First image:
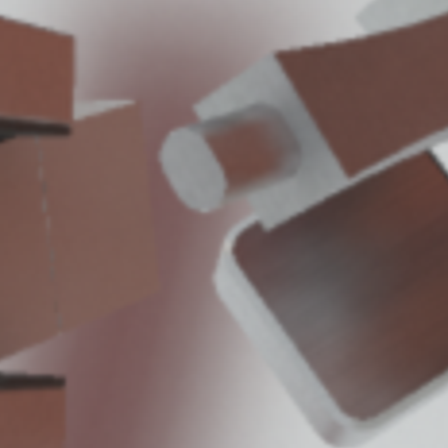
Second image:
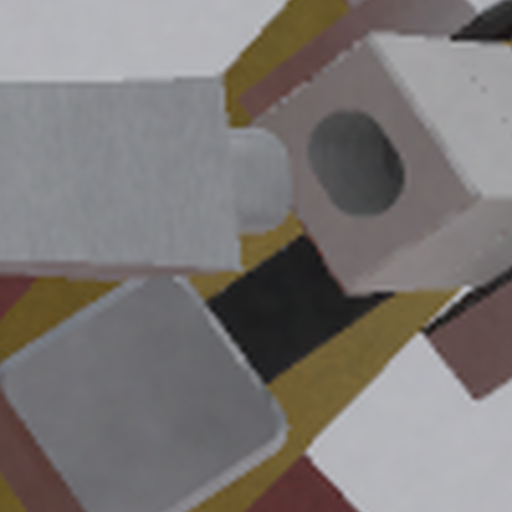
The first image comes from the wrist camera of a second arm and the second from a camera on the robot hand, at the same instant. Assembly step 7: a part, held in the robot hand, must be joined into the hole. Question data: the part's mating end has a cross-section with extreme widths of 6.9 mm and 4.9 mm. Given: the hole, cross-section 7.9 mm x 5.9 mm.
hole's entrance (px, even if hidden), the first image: (84, 194)
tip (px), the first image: (192, 170)
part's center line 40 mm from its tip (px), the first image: (420, 87)
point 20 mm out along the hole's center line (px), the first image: (223, 145)
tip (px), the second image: (257, 180)
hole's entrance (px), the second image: (355, 163)
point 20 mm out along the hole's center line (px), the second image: (214, 160)
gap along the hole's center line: 14 mm
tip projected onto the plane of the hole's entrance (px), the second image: (350, 181)
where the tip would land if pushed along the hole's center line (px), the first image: (96, 205)
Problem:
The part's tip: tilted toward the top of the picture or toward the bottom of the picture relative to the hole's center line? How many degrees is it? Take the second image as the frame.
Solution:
0 deg
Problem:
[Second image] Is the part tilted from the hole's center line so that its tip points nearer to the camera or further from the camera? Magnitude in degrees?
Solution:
0 deg
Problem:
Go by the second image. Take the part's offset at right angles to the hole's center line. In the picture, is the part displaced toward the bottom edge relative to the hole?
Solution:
Yes
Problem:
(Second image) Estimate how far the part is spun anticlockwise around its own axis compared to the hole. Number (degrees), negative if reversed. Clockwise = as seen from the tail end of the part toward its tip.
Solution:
-29
